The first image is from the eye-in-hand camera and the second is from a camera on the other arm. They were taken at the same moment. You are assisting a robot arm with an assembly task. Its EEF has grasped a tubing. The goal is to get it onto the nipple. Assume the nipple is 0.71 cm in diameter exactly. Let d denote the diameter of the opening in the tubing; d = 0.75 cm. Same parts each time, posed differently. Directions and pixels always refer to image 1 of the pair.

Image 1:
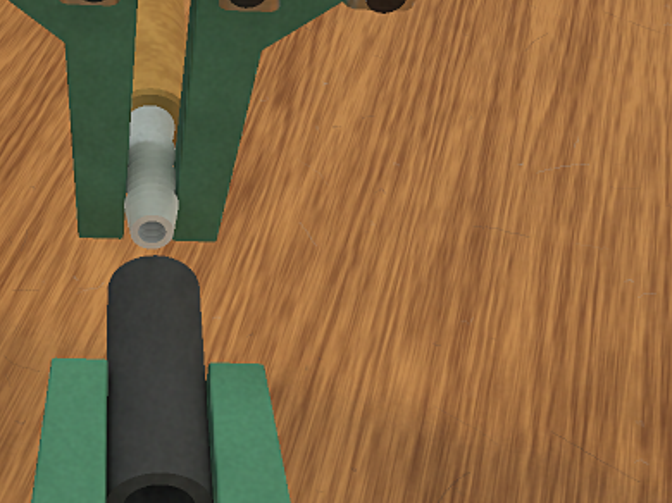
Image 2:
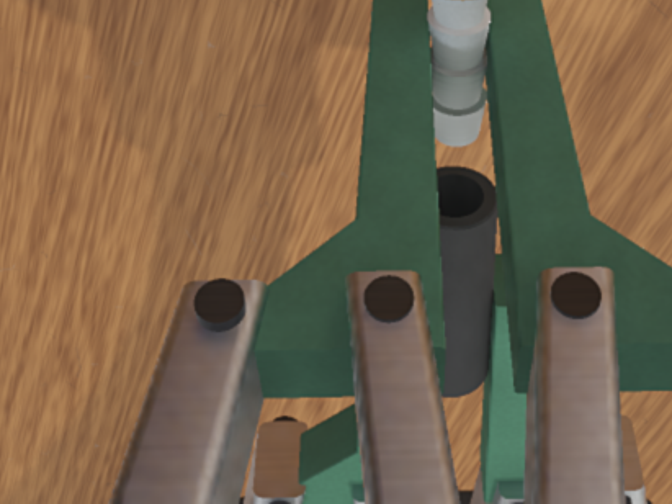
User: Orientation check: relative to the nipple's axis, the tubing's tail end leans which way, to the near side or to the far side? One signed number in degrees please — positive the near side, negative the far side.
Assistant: 0
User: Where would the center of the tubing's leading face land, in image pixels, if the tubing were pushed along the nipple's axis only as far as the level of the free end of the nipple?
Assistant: (152, 232)

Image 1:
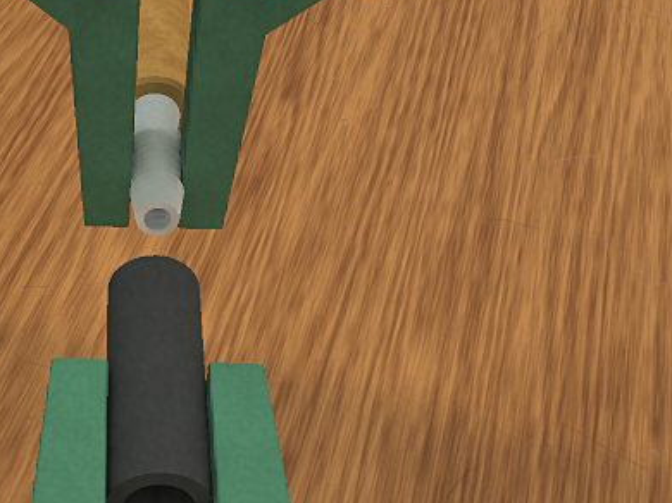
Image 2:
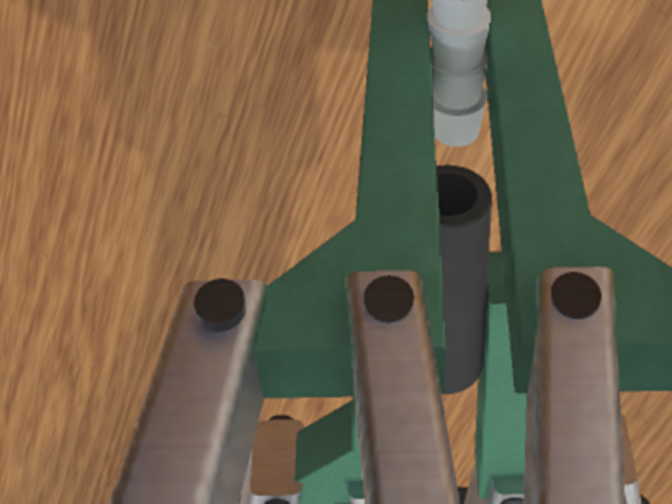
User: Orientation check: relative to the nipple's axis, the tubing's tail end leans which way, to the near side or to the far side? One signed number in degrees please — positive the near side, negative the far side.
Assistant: 0
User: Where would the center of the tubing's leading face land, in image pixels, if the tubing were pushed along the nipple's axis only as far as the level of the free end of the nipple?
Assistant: (151, 227)

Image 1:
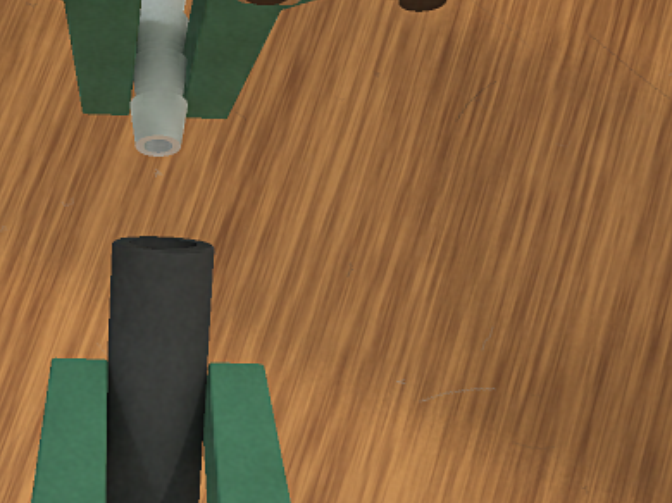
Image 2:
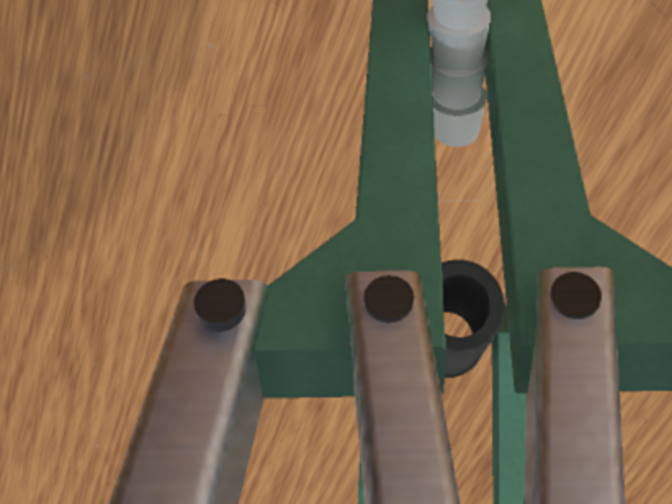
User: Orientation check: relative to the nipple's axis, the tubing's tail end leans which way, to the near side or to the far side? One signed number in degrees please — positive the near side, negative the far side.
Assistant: -31
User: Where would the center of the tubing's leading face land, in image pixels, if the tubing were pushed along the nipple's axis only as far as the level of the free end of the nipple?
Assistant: (165, 97)

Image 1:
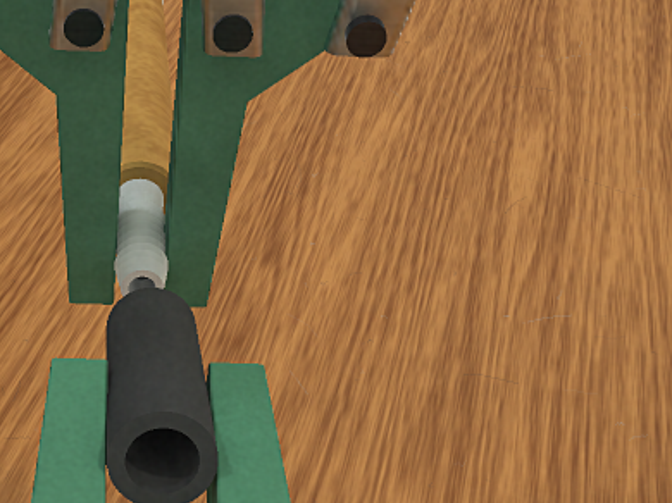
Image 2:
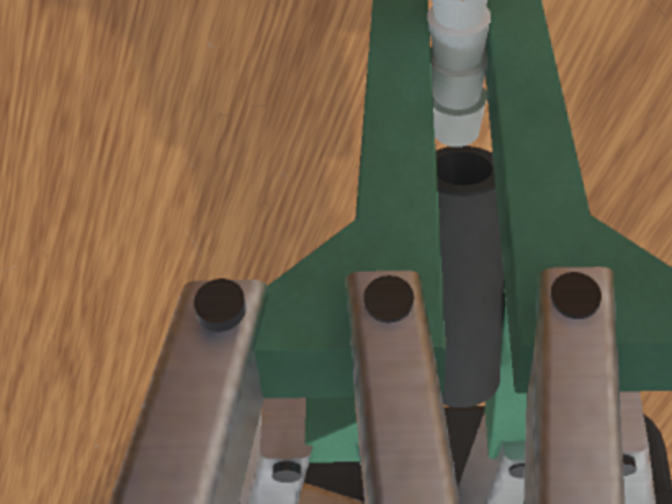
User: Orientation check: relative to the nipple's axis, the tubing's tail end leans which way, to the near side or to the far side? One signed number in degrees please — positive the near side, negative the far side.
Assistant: 11
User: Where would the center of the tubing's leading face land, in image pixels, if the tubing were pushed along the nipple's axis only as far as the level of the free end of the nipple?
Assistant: (149, 296)
